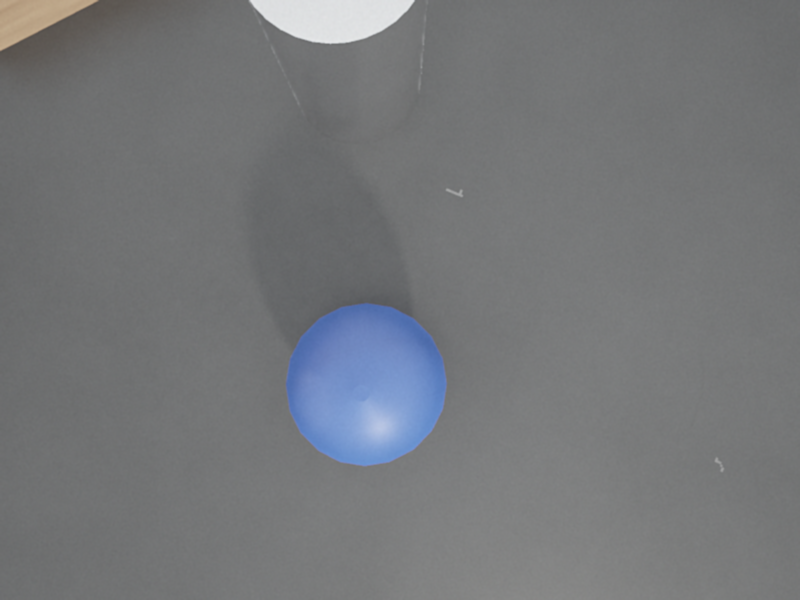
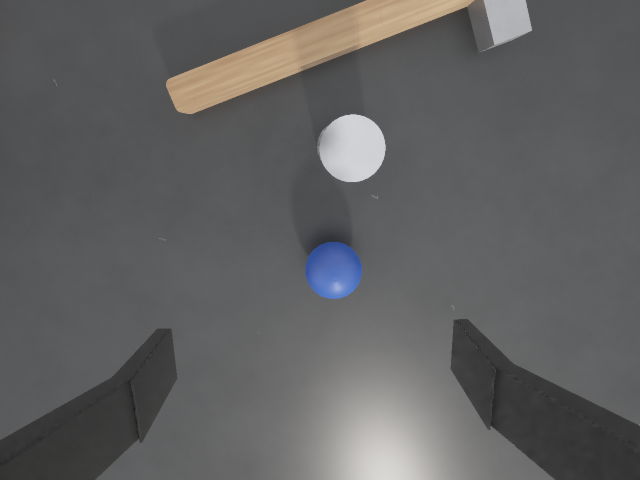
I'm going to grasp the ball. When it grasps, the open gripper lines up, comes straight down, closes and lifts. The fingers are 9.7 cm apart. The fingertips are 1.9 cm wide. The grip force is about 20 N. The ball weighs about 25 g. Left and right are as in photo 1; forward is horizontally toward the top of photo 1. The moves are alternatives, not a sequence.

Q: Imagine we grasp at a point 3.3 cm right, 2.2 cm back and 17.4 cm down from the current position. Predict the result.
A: It's held firmly, and lifts cleanly.

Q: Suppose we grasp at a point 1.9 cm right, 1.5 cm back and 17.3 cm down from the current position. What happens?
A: It's held firmly, and lifts cleanly.

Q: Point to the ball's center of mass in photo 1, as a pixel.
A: (366, 383)

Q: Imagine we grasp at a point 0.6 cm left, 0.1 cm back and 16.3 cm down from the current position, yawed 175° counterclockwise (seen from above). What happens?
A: A finger catches its edge, and pushes it aside.

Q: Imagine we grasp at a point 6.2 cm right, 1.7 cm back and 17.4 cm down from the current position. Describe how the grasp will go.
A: A finger hits the ball on the way in.

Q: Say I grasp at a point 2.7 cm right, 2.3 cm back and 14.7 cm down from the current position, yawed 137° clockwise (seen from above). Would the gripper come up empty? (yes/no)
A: yes

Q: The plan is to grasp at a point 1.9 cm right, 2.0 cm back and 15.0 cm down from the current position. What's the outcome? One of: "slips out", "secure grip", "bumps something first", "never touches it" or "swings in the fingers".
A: slips out

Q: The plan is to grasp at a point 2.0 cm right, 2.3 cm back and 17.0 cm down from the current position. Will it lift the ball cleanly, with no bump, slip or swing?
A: Yes.

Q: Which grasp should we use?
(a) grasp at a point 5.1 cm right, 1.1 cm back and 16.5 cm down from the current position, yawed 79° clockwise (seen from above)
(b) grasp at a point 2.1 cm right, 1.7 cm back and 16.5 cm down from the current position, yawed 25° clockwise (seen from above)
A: (b)

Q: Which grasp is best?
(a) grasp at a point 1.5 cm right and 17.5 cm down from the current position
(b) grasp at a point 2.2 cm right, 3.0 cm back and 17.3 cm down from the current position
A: (b)

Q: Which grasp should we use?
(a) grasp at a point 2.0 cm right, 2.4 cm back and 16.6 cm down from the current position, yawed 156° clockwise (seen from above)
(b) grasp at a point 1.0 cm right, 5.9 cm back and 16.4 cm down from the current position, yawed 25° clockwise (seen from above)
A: (a)

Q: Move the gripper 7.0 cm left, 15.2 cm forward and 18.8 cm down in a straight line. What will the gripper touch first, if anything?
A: The hammer

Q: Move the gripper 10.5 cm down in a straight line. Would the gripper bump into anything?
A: No

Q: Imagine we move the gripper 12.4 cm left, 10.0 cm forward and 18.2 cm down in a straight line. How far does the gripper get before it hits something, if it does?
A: About 22.7 cm
